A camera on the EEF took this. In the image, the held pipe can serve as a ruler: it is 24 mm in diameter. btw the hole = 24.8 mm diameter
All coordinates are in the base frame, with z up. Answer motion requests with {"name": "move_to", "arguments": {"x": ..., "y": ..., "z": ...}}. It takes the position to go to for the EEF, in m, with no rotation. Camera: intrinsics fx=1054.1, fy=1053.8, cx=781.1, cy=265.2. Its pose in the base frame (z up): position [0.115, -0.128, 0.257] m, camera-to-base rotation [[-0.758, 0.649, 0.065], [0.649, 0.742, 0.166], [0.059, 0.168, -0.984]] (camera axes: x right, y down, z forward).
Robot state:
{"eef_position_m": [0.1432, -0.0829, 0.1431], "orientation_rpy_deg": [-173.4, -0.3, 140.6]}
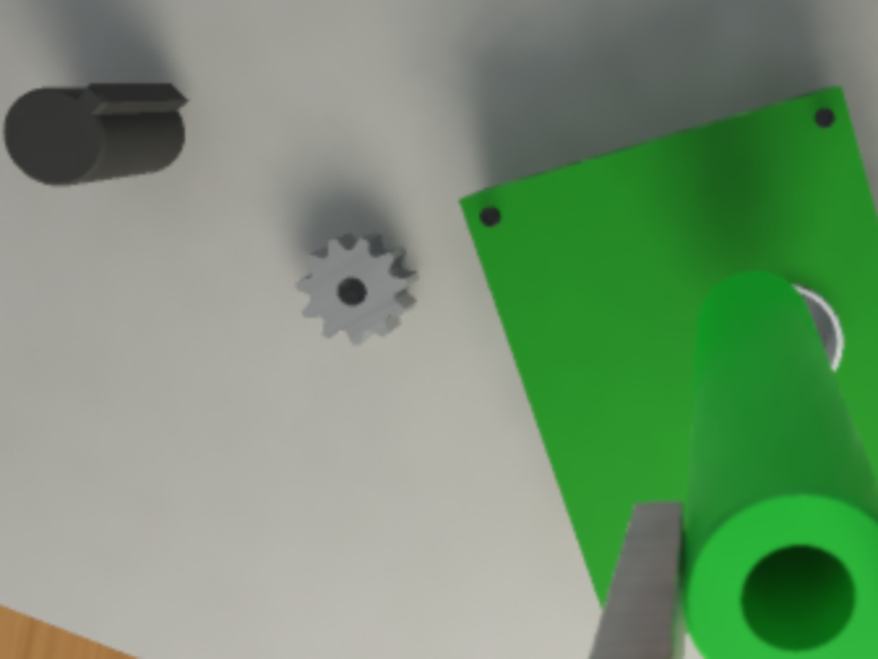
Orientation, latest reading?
[-173.4, -0.3, 140.6]
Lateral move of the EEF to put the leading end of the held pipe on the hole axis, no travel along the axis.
{"name": "move_to", "arguments": {"x": 0.1428, "y": -0.0731, "z": 0.1431}}
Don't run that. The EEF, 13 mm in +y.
{"name": "move_to", "arguments": {"x": 0.1432, "y": -0.0699, "z": 0.1431}}
